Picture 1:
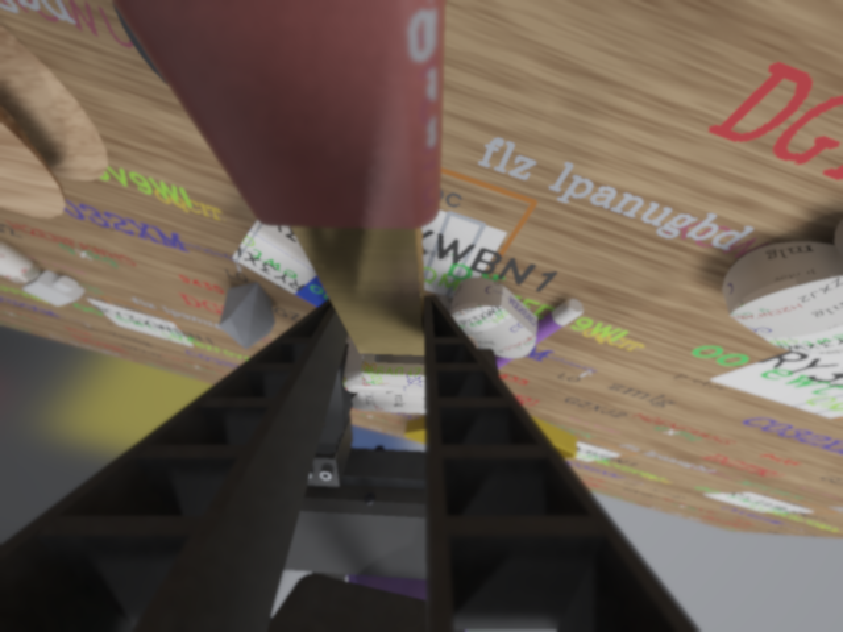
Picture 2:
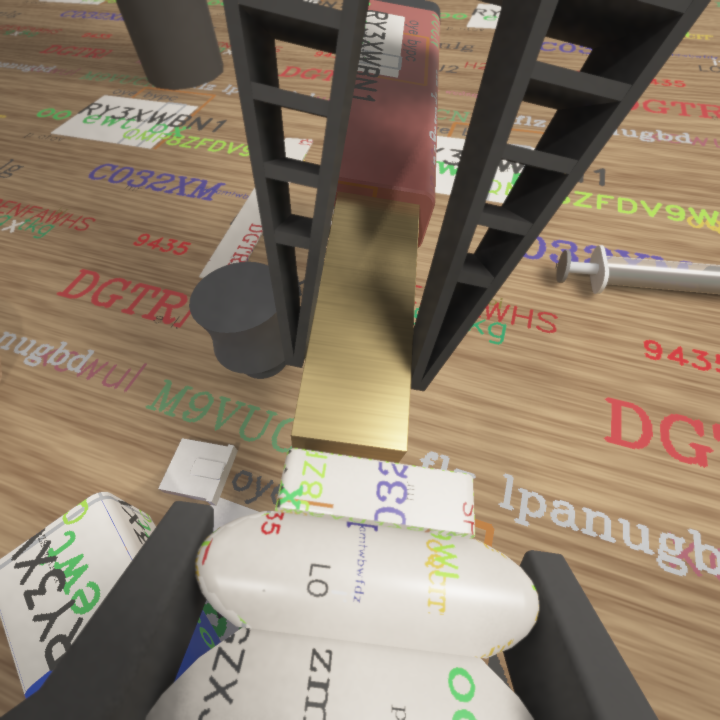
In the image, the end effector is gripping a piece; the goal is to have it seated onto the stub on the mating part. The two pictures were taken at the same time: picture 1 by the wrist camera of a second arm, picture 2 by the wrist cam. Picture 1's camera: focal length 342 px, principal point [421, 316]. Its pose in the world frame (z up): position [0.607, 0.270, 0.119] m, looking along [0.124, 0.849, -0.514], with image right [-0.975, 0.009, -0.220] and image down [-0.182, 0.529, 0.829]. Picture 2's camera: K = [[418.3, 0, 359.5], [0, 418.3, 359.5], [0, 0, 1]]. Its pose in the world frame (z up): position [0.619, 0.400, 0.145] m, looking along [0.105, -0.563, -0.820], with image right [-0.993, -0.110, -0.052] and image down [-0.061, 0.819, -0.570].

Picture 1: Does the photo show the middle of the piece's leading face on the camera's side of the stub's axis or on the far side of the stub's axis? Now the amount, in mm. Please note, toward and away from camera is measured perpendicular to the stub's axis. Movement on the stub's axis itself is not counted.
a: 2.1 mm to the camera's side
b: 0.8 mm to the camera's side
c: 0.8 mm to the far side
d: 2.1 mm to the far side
a

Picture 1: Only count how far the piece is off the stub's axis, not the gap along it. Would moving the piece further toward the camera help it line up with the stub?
No

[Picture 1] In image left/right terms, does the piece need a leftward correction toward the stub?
Yes

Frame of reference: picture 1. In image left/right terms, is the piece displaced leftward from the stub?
No

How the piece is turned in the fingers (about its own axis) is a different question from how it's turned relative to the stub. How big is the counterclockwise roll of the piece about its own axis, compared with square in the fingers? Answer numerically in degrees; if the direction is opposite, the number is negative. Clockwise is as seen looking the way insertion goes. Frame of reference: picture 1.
0.0

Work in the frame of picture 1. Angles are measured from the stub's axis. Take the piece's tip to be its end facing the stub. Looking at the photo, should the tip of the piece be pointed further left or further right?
It should be pointed further left.

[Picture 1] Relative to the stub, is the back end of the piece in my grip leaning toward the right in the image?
No

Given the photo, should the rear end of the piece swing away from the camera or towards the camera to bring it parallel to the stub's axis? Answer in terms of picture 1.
Away

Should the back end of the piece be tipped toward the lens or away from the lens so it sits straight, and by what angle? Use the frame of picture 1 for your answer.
Away from the lens, 4.2°

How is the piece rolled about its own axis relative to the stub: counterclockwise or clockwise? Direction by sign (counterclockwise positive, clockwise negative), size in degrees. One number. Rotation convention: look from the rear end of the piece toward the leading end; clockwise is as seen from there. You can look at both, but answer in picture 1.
0.0
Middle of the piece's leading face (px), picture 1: [410, 343]
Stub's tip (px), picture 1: [393, 335]
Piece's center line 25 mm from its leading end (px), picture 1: [413, 370]
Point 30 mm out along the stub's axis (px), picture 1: [401, 364]
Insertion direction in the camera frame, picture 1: [-0.03, -0.45, -0.89]
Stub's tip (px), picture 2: [346, 453]
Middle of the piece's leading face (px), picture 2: [372, 481]
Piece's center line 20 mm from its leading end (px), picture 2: [360, 604]
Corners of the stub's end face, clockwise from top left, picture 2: [290, 435], [407, 450], [394, 469], [292, 455]
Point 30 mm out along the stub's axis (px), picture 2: [323, 638]
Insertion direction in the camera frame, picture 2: [0.10, -0.87, 0.48]
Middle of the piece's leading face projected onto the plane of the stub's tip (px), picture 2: [374, 456]
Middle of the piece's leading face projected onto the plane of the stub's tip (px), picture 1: [409, 337]

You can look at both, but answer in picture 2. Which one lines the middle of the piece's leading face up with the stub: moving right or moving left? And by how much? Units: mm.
5.4 mm left
